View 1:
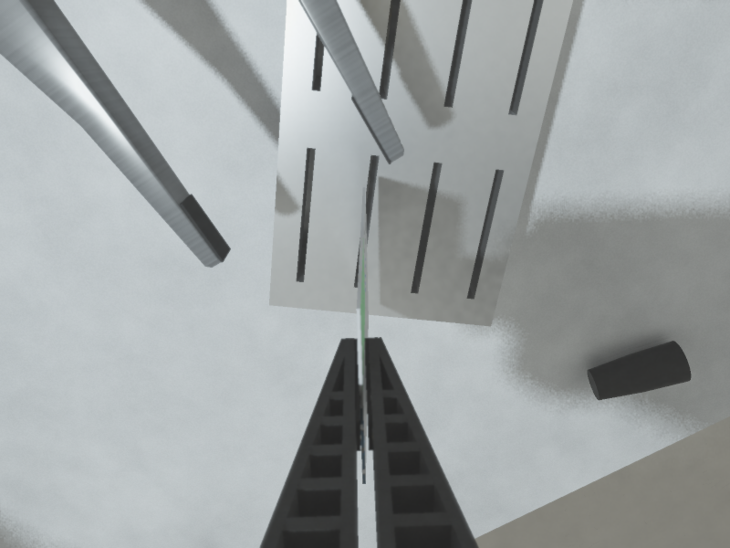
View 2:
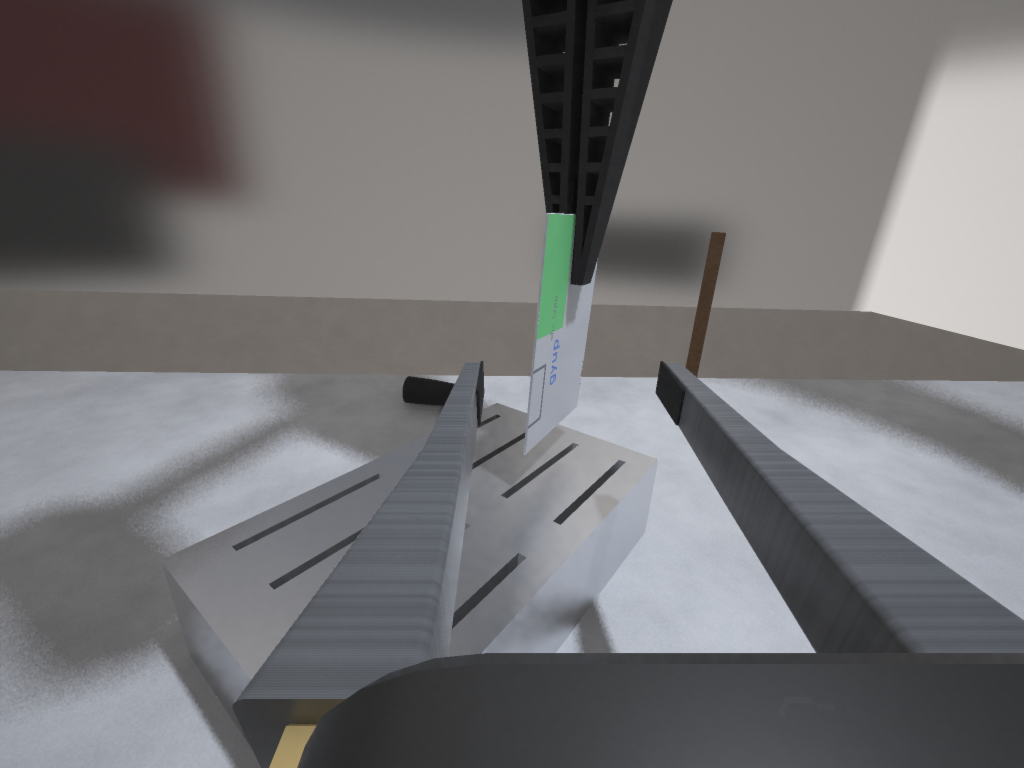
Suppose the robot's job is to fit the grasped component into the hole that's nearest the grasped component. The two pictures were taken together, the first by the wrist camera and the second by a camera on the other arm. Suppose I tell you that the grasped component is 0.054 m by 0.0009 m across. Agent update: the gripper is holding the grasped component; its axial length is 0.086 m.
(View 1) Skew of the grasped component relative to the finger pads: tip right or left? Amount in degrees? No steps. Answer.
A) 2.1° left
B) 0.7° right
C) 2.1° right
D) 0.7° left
C

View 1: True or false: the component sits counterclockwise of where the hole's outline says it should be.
True.

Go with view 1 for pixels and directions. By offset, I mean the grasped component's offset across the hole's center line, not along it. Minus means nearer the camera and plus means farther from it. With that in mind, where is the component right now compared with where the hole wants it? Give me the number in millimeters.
+6 mm

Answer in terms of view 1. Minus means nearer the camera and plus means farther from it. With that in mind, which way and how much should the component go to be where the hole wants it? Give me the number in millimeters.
-6 mm
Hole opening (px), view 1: (365, 225)
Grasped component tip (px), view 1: (365, 256)
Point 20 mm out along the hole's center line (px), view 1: (367, 245)
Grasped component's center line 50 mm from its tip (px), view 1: (363, 326)
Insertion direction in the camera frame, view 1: [-0.02, -0.45, 0.89]
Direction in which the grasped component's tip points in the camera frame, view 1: [0.01, -0.45, 0.89]
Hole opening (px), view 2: (544, 467)
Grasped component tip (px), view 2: (553, 427)
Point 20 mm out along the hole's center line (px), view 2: (547, 426)
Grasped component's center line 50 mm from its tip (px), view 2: (567, 313)
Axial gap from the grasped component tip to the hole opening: 17 mm
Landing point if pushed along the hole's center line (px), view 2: (550, 462)
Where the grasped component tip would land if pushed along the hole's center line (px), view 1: (364, 238)

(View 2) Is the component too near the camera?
No

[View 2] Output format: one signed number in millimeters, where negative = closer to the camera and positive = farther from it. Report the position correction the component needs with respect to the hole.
-5
